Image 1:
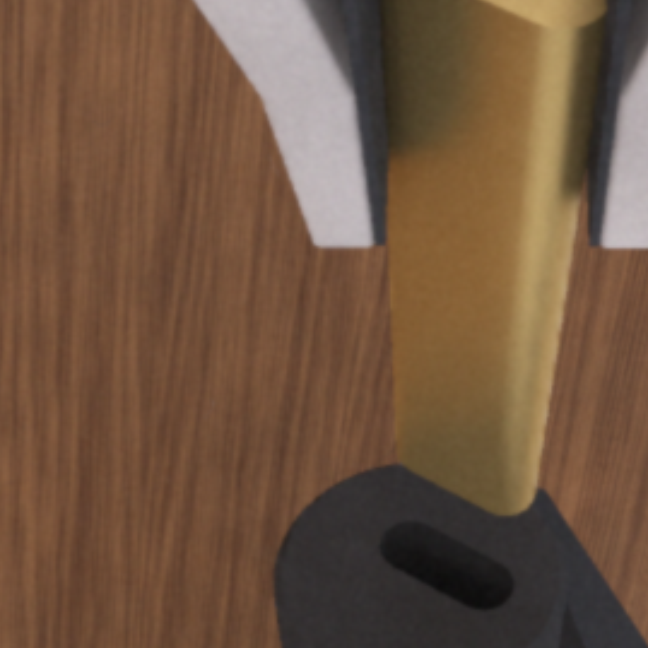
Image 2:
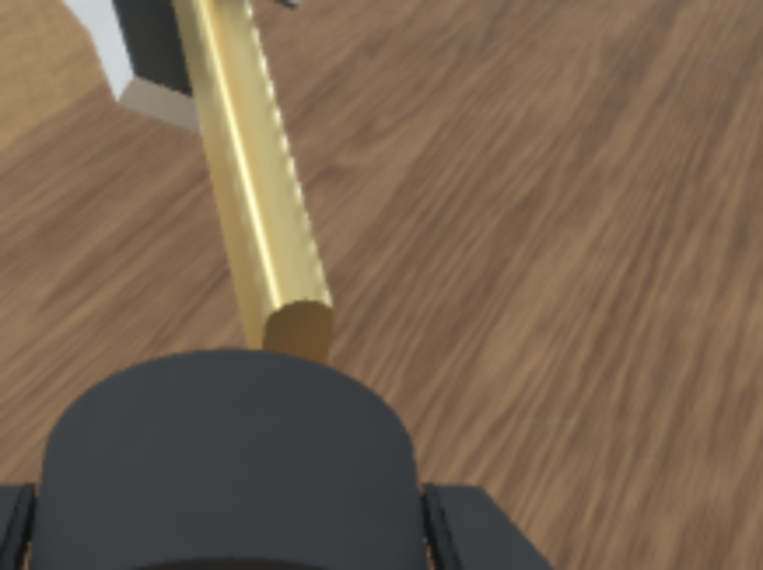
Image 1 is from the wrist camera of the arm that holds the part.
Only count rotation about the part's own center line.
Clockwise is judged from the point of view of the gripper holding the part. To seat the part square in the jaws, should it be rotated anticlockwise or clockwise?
Anticlockwise
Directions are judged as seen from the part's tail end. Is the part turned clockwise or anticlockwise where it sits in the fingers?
Clockwise
